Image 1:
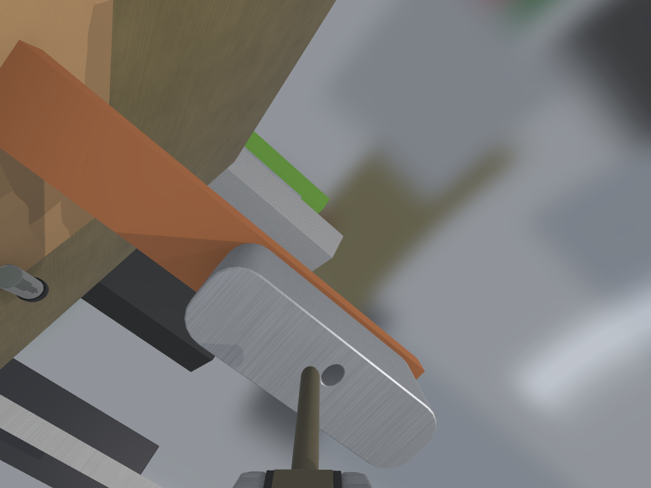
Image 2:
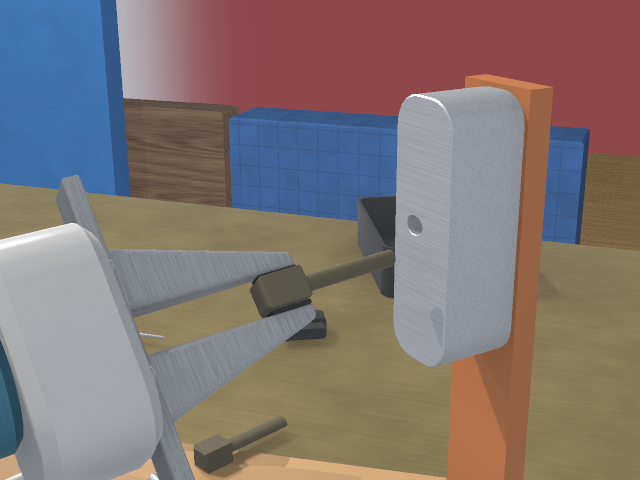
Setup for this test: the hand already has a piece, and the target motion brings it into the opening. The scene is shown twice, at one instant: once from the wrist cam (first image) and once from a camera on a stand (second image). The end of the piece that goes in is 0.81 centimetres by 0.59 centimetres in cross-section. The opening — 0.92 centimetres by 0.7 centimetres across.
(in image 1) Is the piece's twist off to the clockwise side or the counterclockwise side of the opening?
counterclockwise
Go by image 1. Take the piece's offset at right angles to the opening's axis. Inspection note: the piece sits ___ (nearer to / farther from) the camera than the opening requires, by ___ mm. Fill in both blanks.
Nearer to, 7.6 mm
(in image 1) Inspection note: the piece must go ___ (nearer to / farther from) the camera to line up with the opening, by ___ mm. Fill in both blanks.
Farther from, 7.6 mm
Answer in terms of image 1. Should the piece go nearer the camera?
No
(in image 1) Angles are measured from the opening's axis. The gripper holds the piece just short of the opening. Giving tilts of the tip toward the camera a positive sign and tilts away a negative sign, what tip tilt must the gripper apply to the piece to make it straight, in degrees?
+2°
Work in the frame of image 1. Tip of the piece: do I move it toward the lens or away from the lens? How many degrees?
Toward the lens, 2°
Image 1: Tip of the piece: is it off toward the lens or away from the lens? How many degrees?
Away from the lens, 2°
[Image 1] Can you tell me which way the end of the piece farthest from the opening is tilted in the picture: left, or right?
Left
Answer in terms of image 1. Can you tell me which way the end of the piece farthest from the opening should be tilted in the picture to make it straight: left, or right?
Right
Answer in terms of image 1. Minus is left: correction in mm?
7.3 mm
